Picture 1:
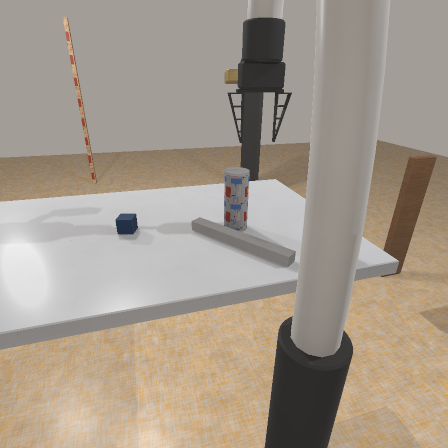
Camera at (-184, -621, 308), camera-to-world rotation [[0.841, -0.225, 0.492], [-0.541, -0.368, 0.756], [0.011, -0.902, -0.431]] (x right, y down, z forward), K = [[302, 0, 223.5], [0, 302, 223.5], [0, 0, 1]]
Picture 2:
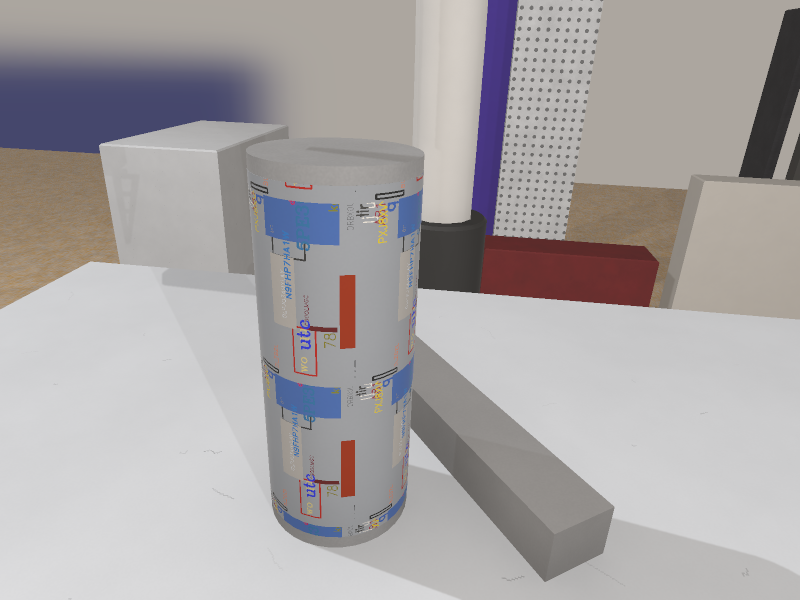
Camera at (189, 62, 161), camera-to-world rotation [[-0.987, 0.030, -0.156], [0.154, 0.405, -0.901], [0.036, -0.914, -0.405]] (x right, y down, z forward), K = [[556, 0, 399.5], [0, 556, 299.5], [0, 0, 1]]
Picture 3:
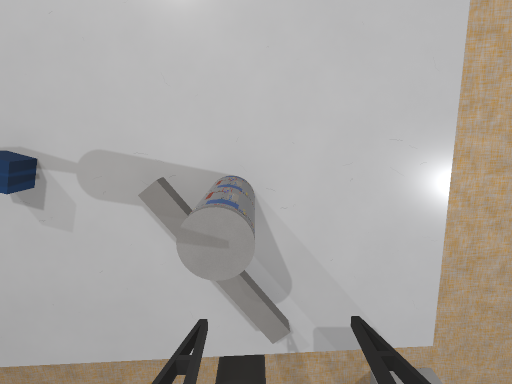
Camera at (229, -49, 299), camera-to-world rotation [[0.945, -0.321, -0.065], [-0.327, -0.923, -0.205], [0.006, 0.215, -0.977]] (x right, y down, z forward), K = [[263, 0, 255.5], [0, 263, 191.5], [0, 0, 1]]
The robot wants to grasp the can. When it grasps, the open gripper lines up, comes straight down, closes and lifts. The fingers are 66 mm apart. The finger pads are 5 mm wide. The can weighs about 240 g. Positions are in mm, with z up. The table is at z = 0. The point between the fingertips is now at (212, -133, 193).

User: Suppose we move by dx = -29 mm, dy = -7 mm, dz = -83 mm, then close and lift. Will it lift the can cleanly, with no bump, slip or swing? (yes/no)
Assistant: no
